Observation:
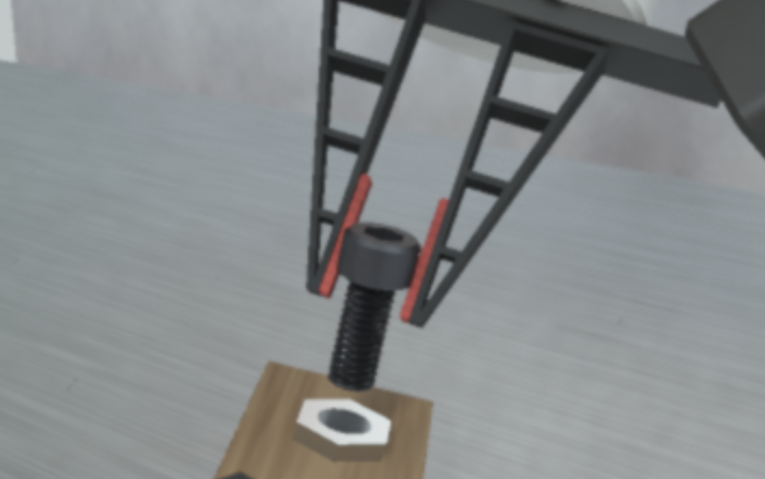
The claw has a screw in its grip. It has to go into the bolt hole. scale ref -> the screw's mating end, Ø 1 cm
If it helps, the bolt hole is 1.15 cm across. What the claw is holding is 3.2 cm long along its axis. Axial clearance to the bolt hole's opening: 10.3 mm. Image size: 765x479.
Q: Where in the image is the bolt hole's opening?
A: (344, 421)
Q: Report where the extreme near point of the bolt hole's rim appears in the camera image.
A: (341, 433)
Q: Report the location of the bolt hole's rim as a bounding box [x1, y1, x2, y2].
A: [317, 408, 372, 434]
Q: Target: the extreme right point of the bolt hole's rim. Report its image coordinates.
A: (371, 427)
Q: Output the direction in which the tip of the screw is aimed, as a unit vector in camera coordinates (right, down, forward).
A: [-0.23, 0.94, 0.26]
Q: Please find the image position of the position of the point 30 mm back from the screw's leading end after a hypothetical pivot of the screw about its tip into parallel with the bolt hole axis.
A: (385, 244)
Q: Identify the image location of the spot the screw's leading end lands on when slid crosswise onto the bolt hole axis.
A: (356, 376)
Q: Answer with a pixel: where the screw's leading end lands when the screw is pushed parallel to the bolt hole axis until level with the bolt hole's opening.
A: (339, 426)
